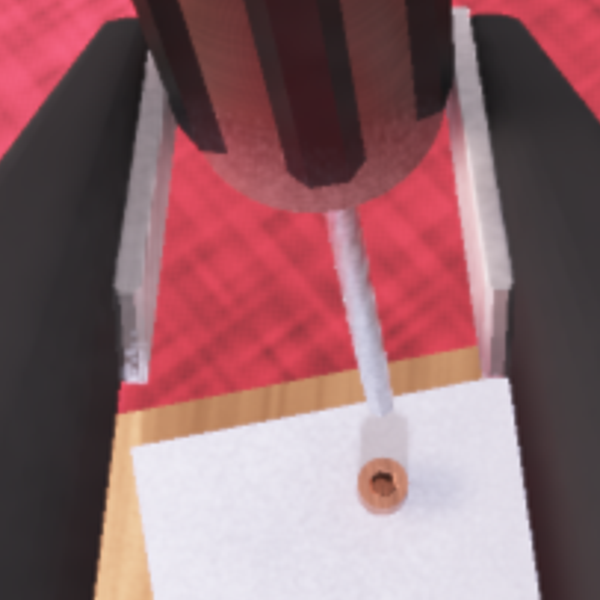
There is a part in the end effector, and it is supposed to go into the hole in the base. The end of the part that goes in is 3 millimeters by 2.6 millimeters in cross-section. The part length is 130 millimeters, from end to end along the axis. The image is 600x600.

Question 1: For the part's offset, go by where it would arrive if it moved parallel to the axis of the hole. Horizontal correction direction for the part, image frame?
right
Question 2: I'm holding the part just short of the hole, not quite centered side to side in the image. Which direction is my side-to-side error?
Leftward.
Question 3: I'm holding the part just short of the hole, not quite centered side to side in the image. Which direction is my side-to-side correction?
Rightward.
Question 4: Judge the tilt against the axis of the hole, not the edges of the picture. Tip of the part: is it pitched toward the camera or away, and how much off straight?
Away, 2°
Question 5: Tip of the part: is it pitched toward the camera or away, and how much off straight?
Away, 2°
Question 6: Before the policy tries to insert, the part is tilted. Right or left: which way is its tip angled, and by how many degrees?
Right, 5 degrees
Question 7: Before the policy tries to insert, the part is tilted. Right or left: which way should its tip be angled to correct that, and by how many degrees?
Left, 5 degrees
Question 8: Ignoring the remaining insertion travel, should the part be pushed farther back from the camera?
Yes.
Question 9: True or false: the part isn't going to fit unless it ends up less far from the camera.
False
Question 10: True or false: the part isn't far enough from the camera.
True
